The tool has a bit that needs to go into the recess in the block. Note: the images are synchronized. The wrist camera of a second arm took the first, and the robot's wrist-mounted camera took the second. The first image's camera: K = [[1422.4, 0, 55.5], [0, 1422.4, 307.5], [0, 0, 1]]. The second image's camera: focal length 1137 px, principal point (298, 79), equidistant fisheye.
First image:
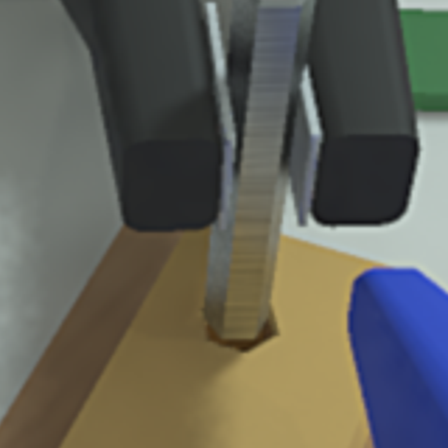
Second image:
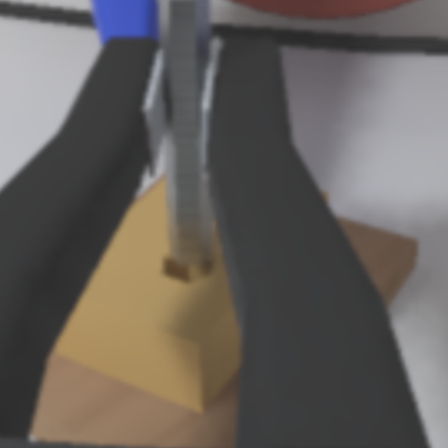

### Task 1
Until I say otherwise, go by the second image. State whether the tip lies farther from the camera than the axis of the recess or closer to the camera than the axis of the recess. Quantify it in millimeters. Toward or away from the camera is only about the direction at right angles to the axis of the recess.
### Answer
farther, 0.6 mm

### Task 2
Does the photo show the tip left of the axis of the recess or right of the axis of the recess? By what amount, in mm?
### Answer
right, 0.6 mm

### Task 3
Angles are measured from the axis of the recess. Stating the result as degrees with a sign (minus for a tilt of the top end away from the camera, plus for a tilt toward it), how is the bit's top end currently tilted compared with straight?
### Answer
-2°
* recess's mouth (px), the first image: (239, 322)
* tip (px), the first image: (235, 319)
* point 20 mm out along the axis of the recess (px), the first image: (256, 165)
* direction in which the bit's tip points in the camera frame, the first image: [0.02, 0.65, 0.76]
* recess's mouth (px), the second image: (188, 264)
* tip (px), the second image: (191, 255)
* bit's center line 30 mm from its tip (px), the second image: (185, 56)
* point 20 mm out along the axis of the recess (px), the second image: (183, 140)
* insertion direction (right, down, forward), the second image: [-0.02, 0.87, 0.49]
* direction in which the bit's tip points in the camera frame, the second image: [-0.02, 0.89, 0.45]
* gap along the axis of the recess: 1.1 mm
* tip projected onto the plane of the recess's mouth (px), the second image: (192, 262)
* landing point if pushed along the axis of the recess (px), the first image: (234, 327)

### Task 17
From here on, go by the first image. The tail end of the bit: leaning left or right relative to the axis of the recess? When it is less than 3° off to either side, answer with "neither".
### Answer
neither

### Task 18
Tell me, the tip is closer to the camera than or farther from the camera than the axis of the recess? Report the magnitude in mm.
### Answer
closer, 0.7 mm

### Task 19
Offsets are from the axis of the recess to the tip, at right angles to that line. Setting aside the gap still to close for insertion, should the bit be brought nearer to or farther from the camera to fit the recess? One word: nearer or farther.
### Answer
farther
